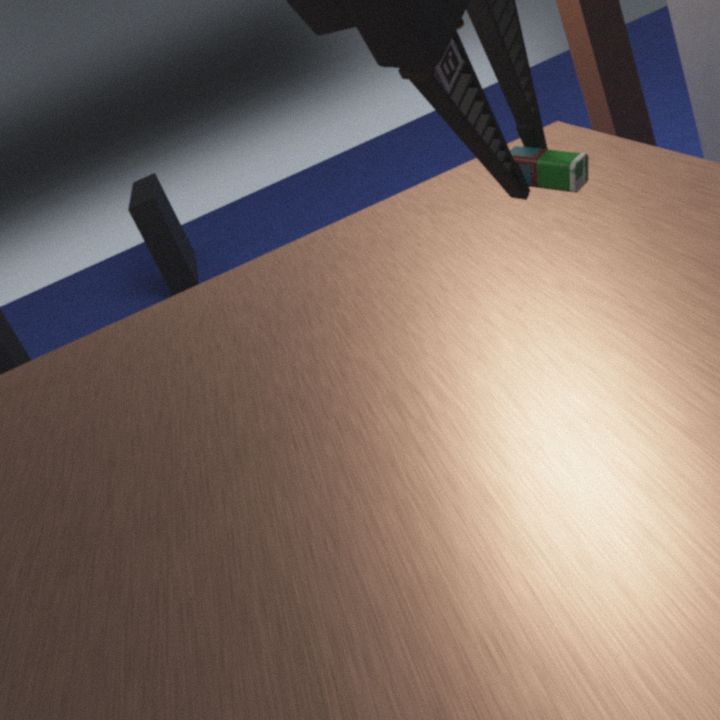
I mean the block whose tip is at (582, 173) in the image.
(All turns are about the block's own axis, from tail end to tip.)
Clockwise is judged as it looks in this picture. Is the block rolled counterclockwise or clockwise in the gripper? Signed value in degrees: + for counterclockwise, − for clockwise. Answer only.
-30.1
